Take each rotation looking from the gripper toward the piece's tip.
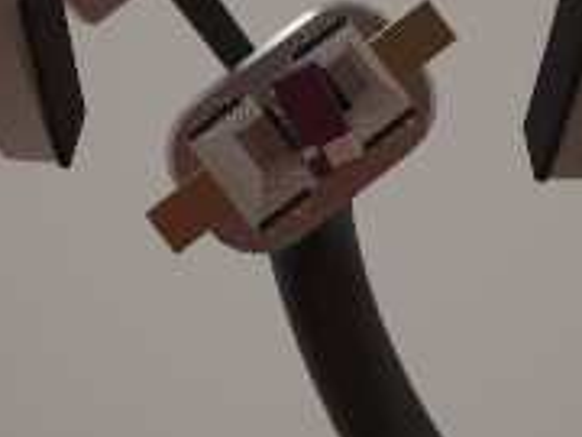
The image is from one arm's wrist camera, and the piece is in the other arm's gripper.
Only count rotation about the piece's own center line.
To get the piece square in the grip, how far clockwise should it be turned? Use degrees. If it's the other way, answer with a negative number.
12
